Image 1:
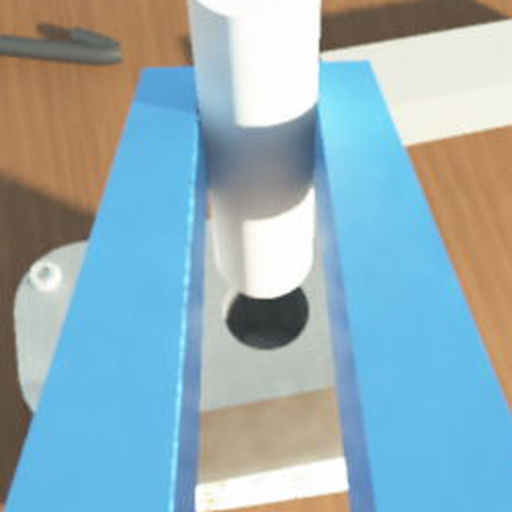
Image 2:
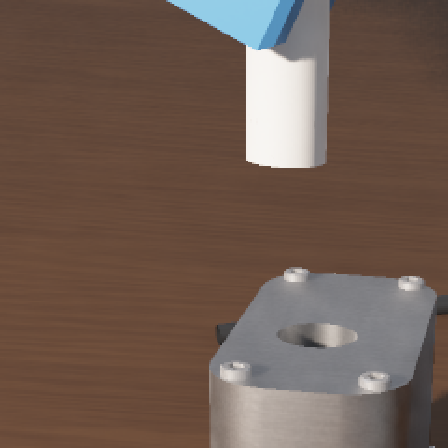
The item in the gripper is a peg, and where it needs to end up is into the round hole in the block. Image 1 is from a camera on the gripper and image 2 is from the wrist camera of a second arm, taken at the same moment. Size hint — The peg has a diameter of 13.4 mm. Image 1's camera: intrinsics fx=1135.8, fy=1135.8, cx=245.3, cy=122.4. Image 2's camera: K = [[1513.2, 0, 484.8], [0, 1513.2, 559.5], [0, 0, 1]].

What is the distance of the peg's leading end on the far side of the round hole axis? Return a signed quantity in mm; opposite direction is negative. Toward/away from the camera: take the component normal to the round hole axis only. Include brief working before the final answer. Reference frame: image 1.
Image 1: leading end at (263, 254), round hole at (266, 309)
Image 2: leading end at (286, 159), round hole at (317, 335)
Let g be the gap along the axis, d the offset away from image 1's camera, and s the offset to the right in image 1
s ≈ -0.1 mm
In image 1 it looks 7.7 mm out along the axis: 0.43 g + 0.9 d = 7.7
In image 2 it looks 29.1 mm out along the axis: 0.95 g - 0.09 d - 0.29 s = 29.1
Solving: g = 30.1 mm, d = -5.8 mm
Answer: -5.8
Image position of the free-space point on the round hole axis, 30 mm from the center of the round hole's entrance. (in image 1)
(262, 217)
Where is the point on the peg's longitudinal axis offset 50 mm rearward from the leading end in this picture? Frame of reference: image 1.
(254, 17)
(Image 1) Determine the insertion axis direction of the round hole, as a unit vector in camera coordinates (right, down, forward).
[0.03, 0.57, 0.82]
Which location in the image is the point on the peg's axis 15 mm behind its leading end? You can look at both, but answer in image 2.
(287, 67)
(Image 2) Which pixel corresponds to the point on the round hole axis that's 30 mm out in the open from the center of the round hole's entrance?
(319, 163)
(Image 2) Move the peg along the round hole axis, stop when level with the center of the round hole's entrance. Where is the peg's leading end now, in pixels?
(285, 331)
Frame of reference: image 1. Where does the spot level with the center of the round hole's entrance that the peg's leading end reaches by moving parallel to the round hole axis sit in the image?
(266, 343)
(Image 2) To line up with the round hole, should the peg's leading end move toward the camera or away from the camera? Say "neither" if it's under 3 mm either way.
neither
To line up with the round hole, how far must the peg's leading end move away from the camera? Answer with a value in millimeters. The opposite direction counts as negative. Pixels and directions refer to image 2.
-2.0
